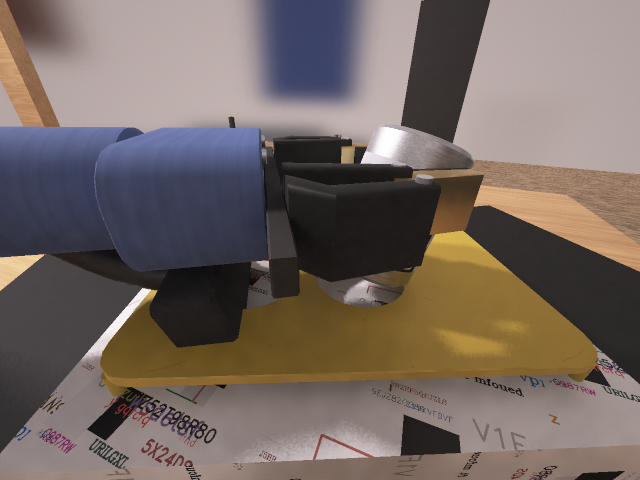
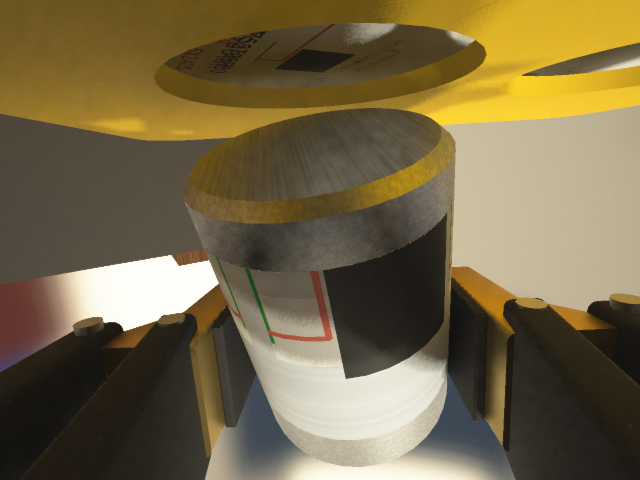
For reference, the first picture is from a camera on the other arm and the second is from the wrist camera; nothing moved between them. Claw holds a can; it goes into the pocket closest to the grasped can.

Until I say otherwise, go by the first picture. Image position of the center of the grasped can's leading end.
(366, 263)

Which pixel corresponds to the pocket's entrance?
(359, 275)

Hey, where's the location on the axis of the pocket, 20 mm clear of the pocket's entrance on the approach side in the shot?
(363, 243)

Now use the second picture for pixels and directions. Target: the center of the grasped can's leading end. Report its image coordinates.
(312, 143)

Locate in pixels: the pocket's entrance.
(319, 83)

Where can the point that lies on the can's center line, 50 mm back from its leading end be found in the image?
(349, 343)

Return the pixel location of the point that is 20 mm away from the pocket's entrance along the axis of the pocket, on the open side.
(327, 209)

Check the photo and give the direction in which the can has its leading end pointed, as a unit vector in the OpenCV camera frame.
[-0.17, -0.83, -0.53]

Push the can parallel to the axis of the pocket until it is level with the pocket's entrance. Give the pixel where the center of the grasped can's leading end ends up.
(308, 86)

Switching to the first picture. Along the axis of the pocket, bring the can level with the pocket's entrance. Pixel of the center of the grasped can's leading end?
(364, 277)

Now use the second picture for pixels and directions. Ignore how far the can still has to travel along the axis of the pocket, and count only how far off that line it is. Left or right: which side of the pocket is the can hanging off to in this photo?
left

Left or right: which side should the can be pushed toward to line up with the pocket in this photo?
right

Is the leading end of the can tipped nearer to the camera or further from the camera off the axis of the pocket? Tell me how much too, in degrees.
Nearer, 20°

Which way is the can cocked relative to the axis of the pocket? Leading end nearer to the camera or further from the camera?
Nearer

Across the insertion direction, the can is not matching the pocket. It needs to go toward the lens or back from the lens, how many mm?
Toward the lens, 2 mm.

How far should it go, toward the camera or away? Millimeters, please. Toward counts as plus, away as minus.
+2 mm

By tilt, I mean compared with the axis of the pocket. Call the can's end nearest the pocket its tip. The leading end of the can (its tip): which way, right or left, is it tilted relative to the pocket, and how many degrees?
Left, 6°

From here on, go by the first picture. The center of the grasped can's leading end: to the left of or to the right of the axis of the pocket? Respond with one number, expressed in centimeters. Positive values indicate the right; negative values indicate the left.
0.2

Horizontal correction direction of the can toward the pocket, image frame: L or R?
L

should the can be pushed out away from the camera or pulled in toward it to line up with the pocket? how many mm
pushed out away from the camera, 1 mm

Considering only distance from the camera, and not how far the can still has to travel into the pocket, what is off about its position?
It is too close to the camera
